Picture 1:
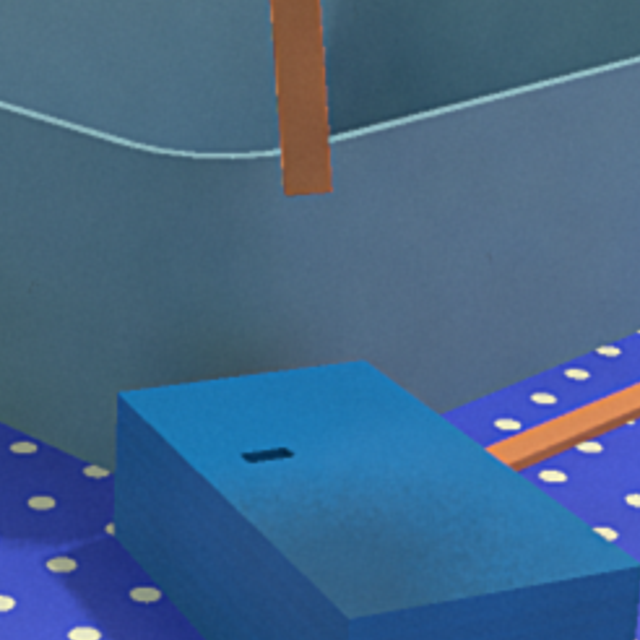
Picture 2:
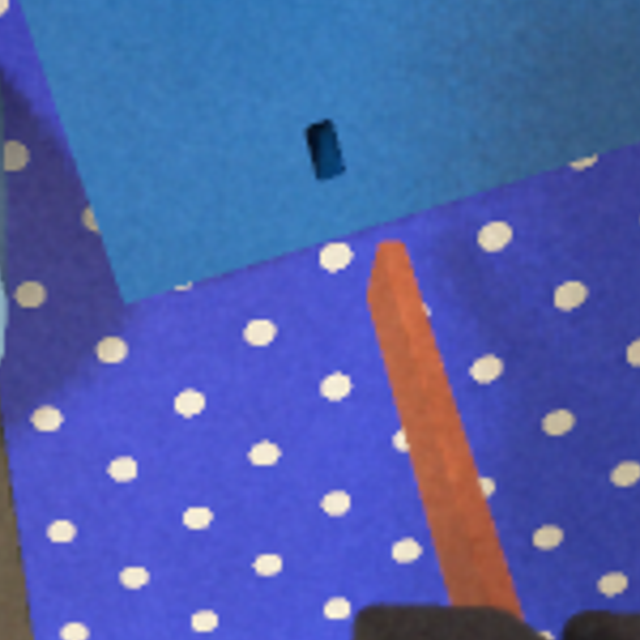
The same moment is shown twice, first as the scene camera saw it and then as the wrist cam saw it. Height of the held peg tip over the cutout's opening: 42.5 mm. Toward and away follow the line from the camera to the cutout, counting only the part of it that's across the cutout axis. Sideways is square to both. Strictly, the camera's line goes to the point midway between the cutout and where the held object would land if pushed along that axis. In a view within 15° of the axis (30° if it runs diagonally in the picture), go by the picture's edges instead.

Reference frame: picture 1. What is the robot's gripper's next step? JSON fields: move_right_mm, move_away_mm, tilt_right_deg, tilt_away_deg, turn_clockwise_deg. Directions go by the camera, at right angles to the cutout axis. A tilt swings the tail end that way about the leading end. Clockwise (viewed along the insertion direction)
{"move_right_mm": -4.0, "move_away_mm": -2.0, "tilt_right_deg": 7, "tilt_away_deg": 0, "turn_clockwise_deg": -22}

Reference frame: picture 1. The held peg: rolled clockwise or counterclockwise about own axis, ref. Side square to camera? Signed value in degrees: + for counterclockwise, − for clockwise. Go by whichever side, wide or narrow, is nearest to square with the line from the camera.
4
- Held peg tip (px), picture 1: (307, 192)
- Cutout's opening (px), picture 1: (267, 455)
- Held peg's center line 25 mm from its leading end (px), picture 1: (296, 31)
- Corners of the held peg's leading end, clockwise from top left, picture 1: (283, 192), (331, 187), (333, 193), (284, 197)
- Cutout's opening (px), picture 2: (324, 150)
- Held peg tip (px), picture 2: (384, 269)
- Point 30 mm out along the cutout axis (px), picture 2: (369, 253)
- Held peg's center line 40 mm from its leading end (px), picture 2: (459, 521)
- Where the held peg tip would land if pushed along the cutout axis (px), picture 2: (317, 119)
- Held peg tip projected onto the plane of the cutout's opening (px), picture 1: (293, 451)

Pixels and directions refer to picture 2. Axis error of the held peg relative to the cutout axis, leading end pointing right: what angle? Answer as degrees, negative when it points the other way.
4

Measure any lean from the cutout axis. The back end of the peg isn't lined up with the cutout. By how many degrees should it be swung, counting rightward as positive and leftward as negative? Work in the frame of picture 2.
+4°
